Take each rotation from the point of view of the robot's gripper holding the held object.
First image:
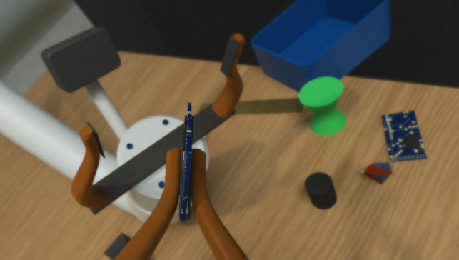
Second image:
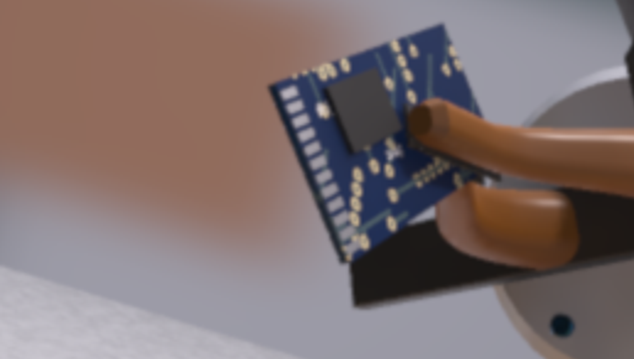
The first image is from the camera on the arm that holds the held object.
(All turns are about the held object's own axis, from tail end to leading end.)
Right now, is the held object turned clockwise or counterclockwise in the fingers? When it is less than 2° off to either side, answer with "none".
Clockwise

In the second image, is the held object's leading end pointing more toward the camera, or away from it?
Toward

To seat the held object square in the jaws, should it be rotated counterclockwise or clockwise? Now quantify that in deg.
Counterclockwise, 3°

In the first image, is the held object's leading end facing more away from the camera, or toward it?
Away
